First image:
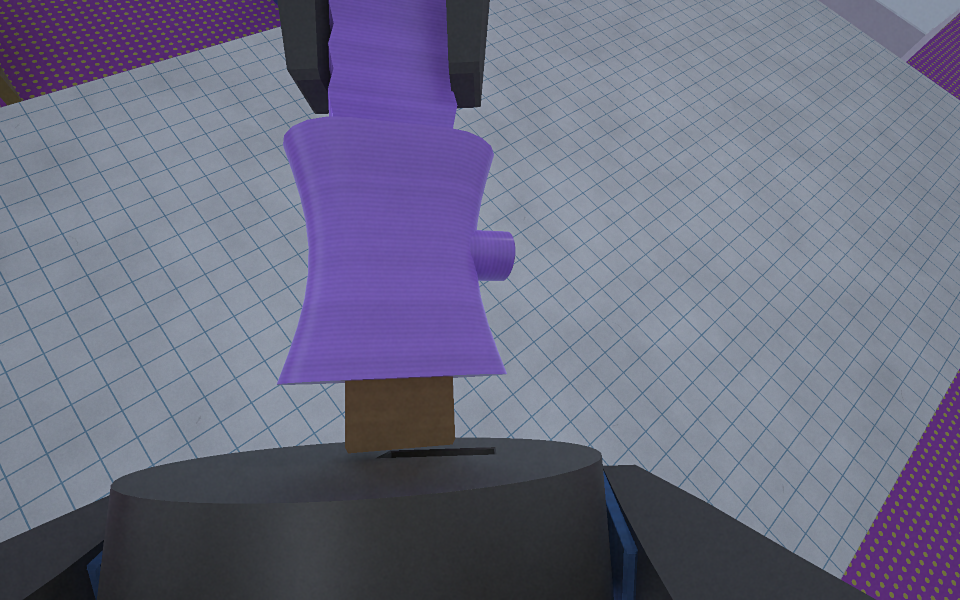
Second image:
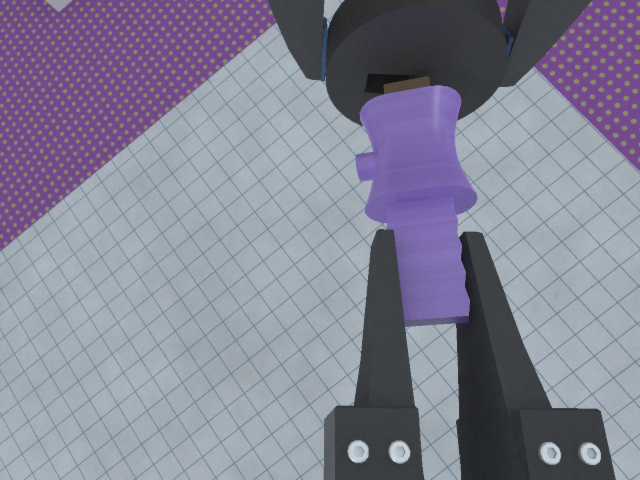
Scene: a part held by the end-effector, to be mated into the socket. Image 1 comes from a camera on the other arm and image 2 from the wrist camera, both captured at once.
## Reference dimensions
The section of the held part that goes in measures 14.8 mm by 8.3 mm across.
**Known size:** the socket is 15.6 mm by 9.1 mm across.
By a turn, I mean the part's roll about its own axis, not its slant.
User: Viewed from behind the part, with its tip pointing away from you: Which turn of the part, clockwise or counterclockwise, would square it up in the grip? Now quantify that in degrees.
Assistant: clockwise, 17.1 degrees
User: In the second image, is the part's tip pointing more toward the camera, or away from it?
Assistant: away
